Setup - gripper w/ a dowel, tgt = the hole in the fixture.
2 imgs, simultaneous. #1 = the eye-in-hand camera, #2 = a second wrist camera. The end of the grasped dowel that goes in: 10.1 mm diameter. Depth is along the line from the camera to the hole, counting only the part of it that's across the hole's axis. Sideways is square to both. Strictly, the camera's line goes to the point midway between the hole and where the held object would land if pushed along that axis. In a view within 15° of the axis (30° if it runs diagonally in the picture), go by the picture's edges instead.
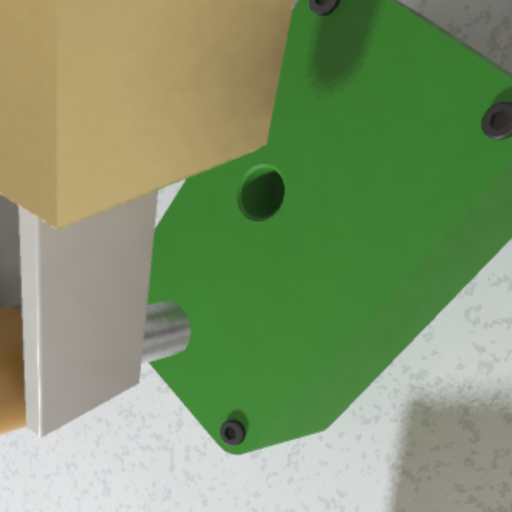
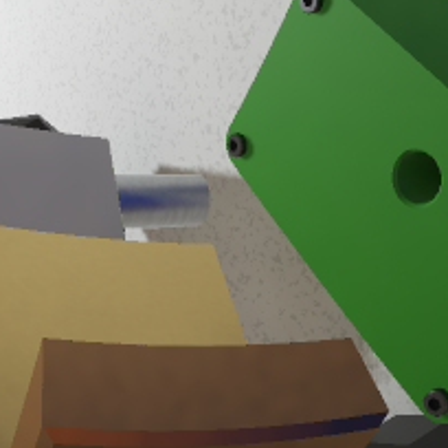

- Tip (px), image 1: (170,327)
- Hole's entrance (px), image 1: (260,193)
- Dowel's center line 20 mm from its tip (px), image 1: (88,348)
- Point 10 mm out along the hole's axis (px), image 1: (233,189)
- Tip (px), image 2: (196,199)
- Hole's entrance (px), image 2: (416,178)
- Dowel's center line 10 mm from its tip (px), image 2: (146,201)
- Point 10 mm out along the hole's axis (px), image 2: (380,192)
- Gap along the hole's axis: 30 mm
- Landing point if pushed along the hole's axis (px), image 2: (314,172)
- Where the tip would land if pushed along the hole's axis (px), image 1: (256,321)
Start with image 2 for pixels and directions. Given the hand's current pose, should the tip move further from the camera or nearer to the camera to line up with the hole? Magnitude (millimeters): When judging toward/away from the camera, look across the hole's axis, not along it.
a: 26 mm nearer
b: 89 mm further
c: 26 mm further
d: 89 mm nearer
a
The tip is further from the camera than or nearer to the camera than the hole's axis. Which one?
Further
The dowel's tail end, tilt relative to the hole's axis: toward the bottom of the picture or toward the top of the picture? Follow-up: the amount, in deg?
8.4° up
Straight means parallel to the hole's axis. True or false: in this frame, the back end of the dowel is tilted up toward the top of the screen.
True
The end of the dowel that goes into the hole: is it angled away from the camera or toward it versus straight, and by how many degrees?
Toward the camera, 5.8°
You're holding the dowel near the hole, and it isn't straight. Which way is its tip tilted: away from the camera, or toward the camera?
toward
